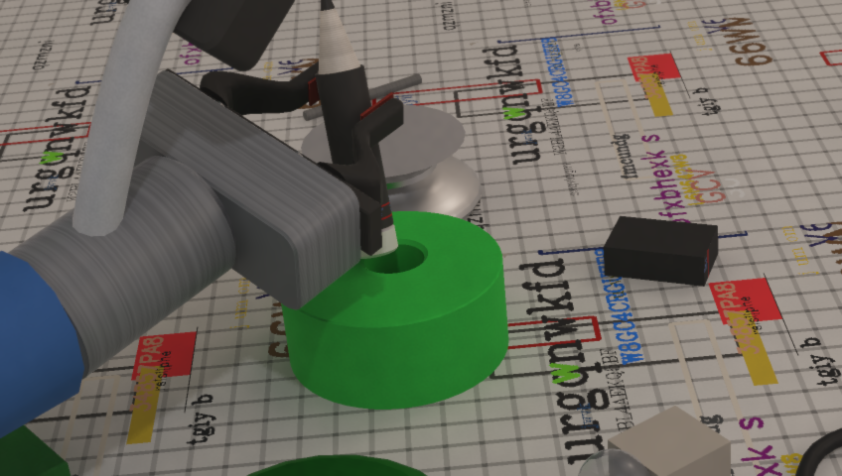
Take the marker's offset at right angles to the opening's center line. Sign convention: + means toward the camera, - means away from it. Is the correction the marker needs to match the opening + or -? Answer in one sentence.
The correction is -.

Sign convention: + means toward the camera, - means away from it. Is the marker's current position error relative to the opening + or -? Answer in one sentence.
The error is +.

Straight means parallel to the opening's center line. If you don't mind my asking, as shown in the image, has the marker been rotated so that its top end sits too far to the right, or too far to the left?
Its top end sits 4° too far to the left.

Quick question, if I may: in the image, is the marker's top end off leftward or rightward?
It is off 4° leftward.

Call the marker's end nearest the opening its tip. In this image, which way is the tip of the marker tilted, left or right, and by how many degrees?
Right, 4 degrees

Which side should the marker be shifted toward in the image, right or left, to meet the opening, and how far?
Right, 6.1 mm

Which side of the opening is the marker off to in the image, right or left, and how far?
Left, 6.1 mm

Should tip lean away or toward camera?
away

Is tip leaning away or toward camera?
toward

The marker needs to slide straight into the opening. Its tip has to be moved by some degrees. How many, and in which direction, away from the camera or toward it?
18 degrees, away from the camera.
